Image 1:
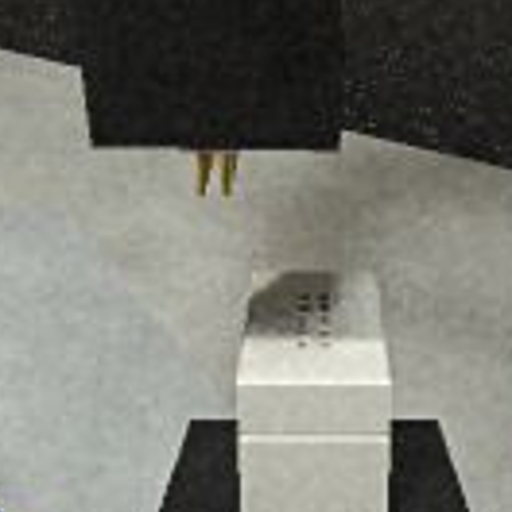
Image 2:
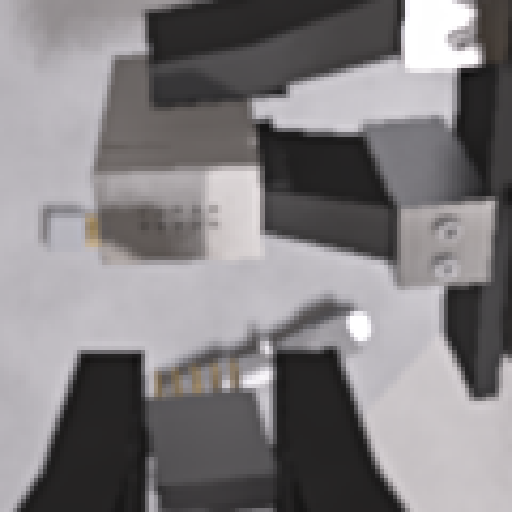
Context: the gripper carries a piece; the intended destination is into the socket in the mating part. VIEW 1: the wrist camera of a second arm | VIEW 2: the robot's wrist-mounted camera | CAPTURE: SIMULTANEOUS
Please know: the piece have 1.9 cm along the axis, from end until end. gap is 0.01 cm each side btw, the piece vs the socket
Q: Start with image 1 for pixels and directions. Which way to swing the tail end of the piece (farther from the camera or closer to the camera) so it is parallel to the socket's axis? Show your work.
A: If it were straight, the piece would be seen about 67° from end-on
It's seen about 59° from end-on
Its tail end leans 67 - 59 = 8° closer to the camera, so its tip points farther from the camera
Answer: Farther
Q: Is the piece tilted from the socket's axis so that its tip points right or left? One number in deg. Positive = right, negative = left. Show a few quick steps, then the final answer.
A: Tip at (220, 168)
10 mm back along its center line: (217, 86)
If it were straight, that would be at (217, 81)
The difference has a component of 0.3 px right
At about 9.61 px/mm, that's 0.3 / 9.61 = 0.0 mm
Its tail end leans asin(0.0 / 10) = 0° that way
Answer: 0
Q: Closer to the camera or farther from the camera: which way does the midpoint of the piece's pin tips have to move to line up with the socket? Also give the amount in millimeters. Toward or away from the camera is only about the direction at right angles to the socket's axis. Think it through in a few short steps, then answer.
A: Image 1: tip at (220, 168), socket at (314, 319)
Image 2: tip at (194, 374), socket at (178, 218)
Let g be the gap along the axis, d the offset away from image 1's camera, and s the offset to the right in image 1
s ≈ -10.3 mm
In image 1 it looks 16.1 mm out along the axis: 0.84 g + 0.54 d + 0.03 s = 16.1
In image 2 it looks 2.9 mm across the axis (right is positive): -0.99 d - 0.15 s = 2.9
Solving: g = 20.4 mm, d = -1.4 mm
Answer: 1.4 mm farther
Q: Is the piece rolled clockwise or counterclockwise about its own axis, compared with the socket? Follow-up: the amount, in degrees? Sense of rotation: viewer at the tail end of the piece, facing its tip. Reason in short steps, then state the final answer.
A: Across its tip, its midline runs from (204, 168) to (236, 169)
Matched to the socket, that would run from (204, 168) to (236, 168)
So it's rolled about 2° clockwise
Answer: 2° clockwise
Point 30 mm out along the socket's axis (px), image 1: (314, 79)
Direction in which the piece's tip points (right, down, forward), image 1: [-0.01, 0.89, 0.45]
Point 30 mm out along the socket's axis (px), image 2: (173, 372)
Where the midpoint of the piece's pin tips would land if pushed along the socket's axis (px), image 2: (195, 273)
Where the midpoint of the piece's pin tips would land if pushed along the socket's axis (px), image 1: (226, 328)
